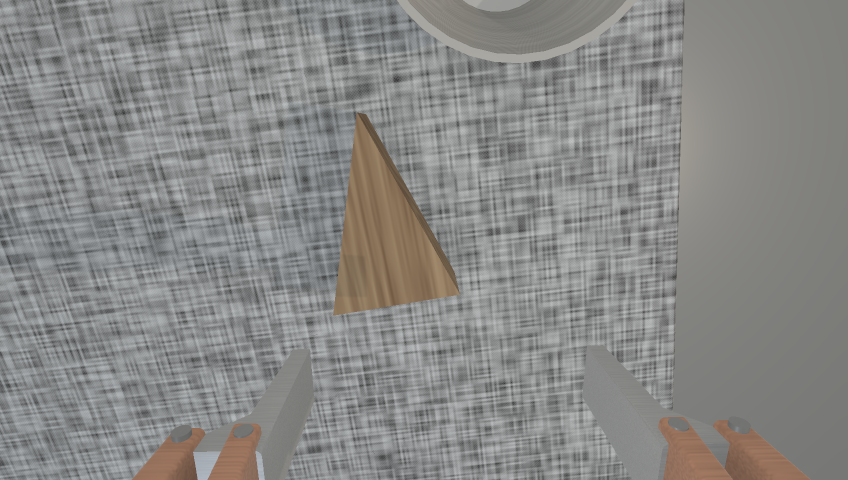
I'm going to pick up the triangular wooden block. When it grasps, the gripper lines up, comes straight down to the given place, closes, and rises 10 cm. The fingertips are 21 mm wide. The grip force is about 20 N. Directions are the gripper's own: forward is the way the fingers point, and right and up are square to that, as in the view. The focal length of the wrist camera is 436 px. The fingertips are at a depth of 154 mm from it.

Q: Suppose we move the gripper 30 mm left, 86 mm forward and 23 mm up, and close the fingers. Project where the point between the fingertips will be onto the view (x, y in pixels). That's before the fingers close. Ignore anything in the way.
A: (380, 245)

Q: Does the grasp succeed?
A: Yes

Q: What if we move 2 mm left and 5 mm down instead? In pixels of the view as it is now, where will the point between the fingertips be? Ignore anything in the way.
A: (442, 385)

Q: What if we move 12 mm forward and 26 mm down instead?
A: (446, 415)
